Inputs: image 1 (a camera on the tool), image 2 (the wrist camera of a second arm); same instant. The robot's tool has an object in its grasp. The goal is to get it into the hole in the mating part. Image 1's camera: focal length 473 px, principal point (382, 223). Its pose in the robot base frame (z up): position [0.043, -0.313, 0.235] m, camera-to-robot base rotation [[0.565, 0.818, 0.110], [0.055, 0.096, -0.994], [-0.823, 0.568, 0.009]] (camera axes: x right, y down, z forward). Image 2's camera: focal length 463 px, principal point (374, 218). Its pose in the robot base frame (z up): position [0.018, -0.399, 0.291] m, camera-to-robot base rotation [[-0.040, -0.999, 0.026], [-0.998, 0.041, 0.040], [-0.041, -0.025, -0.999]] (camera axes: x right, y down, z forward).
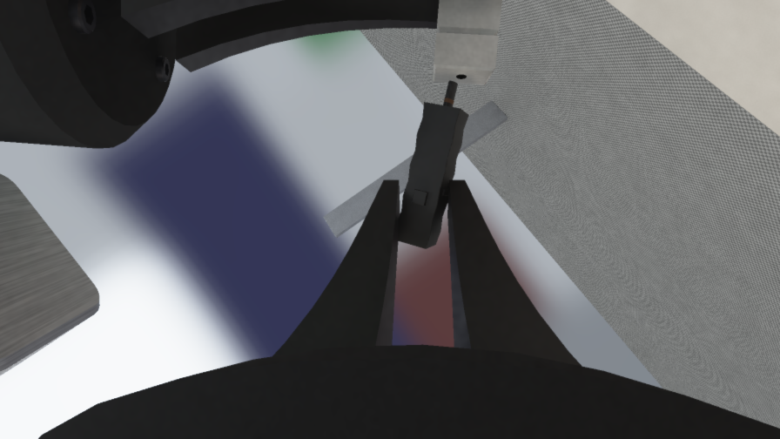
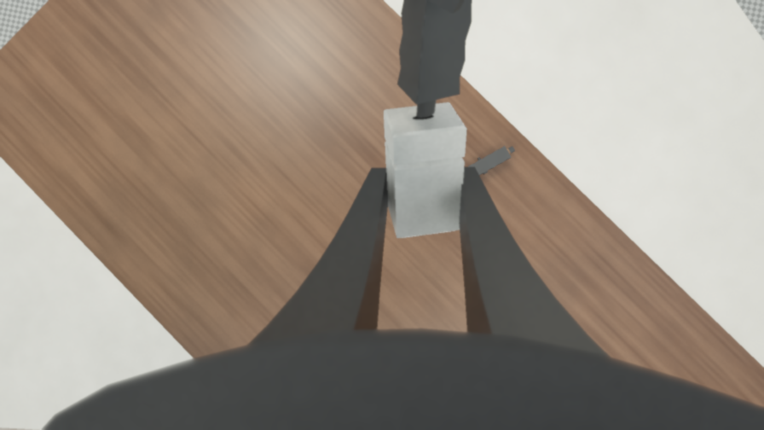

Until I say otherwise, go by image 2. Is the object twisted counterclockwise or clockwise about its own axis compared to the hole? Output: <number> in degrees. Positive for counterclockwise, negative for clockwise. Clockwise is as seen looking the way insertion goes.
16
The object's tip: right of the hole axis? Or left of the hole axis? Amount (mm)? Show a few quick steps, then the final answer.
Leading end at (425, 114), hole at (423, 117)
Gap along the axis ≈ 1.2 mm
Pushed straight in, it lands at (425, 120)
Its miss has a component of 2.2 px right
Scale that way ≈ 5.6 px/mm
Offset = 2.2 / 5.6 = 0.4 mm
So: right, 0.4 mm
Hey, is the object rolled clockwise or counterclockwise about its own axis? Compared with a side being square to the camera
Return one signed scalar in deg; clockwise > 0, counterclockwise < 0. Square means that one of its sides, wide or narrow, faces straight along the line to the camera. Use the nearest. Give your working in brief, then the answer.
Across its leading end, its midline runs from (416, 116) to (434, 112)
Square to the camera, that would run from (415, 113) to (435, 115)
So it's rolled about 32° counterclockwise
So: -32
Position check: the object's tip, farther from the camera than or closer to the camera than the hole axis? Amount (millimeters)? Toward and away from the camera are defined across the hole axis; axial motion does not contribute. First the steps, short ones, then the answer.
Image 2: leading end at (425, 114), hole at (423, 117)
Image 1: leading end at (453, 82), hole at (461, 76)
Let g be the gap along the axis, d the offset away from image 2's camera, and s the offset to the right in image 2
s ≈ 0.4 mm
In image 2 it looks 0.5 mm out along the axis: 0.9 g + 0.43 d = 0.5
In image 1 it looks -1.4 mm across the axis (right is positive): 0.96 d - 0.28 s = -1.4
Solving: g = 1.2 mm, d = -1.3 mm
So: closer, 1.3 mm
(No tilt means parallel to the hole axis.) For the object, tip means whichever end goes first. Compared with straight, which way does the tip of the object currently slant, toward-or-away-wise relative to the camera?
Away from the camera
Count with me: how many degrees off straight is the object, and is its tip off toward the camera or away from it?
7 degrees, away from the camera.
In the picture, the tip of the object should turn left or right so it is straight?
right
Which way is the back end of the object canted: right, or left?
It's canted right.
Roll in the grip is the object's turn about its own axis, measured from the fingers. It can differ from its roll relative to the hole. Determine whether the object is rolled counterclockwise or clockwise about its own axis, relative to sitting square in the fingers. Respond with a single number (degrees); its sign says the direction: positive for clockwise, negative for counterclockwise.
-16
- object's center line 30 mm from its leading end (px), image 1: (417, 233)
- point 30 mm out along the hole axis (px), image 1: (446, 232)
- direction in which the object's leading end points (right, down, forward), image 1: [0.21, -0.96, -0.15]
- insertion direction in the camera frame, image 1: [0.08, -0.99, -0.09]
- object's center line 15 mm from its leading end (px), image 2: (434, 30)
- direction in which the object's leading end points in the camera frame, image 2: [-0.01, 0.70, 0.71]
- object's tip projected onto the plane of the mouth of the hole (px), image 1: (453, 76)
